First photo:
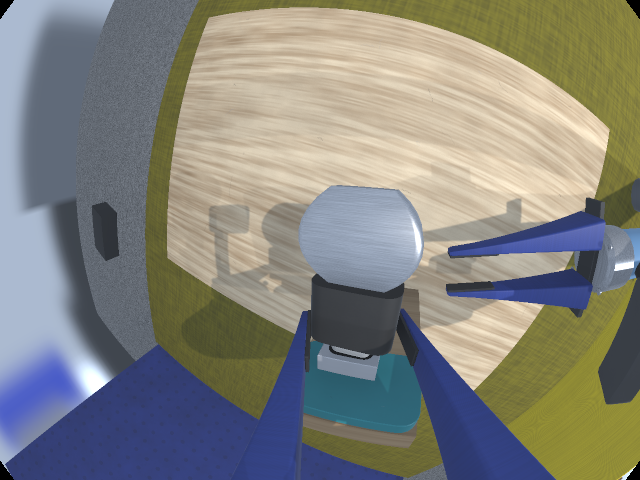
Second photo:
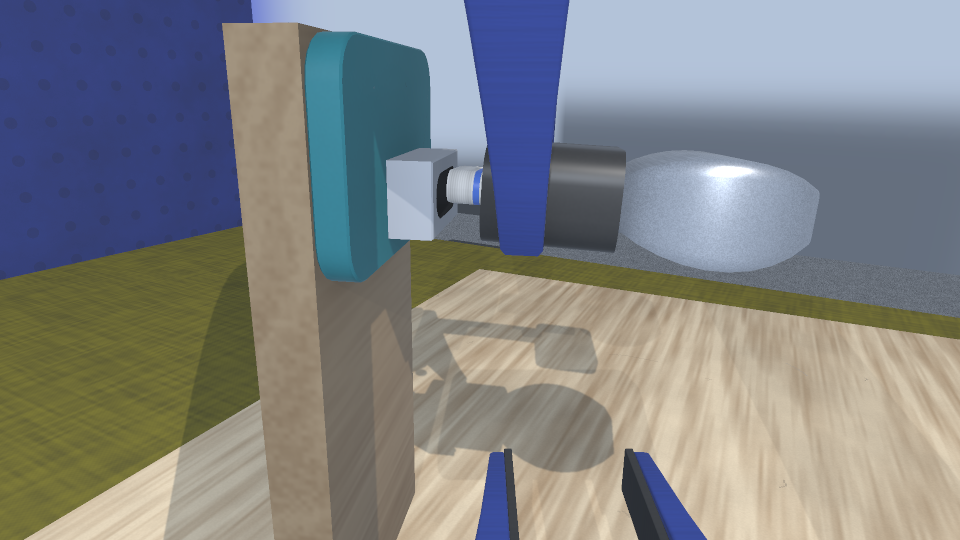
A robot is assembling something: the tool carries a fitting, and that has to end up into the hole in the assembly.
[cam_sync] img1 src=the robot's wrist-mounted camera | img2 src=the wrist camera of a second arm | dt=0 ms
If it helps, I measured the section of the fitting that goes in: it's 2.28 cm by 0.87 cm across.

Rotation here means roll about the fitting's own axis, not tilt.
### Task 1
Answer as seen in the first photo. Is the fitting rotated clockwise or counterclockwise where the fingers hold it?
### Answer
Clockwise

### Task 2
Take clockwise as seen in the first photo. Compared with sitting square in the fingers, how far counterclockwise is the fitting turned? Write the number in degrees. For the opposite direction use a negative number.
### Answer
-22.2

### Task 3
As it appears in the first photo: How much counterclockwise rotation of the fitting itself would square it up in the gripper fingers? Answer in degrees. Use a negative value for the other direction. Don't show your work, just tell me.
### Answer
22.2

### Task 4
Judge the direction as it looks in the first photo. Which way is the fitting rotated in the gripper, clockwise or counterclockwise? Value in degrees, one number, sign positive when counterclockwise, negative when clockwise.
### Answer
-22.2
